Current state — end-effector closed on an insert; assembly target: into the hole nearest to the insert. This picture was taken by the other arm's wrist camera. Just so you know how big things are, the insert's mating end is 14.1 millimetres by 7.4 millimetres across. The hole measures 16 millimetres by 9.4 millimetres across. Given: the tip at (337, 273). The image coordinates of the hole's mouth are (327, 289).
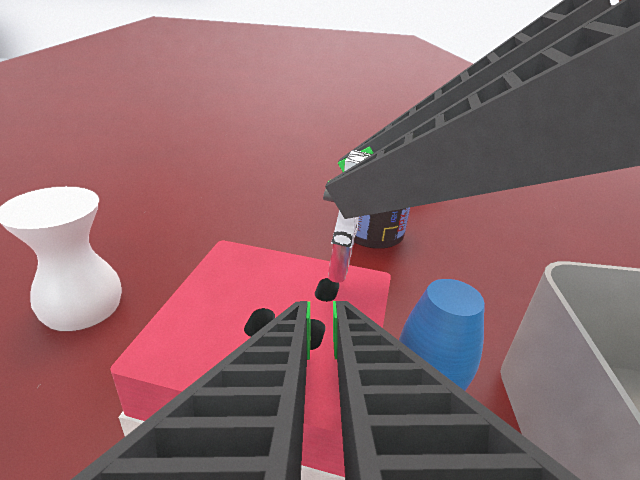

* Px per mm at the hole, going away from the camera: 1.5
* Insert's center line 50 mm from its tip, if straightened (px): (350, 161)
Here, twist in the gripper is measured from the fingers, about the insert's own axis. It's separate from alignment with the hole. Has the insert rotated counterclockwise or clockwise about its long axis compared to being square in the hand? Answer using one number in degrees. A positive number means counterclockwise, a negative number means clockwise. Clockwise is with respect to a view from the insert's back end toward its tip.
0
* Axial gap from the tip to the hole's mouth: 9 mm
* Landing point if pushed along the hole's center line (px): (335, 290)
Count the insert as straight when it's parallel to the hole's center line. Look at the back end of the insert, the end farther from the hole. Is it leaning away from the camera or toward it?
Away
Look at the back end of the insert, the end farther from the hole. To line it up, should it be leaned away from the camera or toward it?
Toward it
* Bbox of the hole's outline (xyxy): [314, 278, 339, 301]
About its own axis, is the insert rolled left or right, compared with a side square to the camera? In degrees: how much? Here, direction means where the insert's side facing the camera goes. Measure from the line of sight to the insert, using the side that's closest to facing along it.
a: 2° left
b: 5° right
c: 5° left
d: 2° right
c
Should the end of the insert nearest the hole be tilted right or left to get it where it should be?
right
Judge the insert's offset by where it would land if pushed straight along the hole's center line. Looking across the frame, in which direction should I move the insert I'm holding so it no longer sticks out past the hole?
To the left.
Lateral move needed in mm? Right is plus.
-4 mm
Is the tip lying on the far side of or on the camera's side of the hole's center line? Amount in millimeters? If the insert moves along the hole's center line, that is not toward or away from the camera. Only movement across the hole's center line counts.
0 mm
